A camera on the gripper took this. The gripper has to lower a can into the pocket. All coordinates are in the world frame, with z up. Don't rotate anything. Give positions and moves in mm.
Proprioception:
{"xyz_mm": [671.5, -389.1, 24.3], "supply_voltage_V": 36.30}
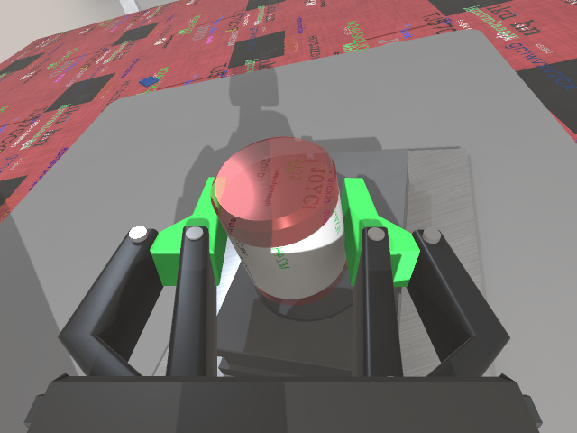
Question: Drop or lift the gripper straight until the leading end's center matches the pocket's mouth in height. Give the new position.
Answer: [671.5, -389.1, 20.1]
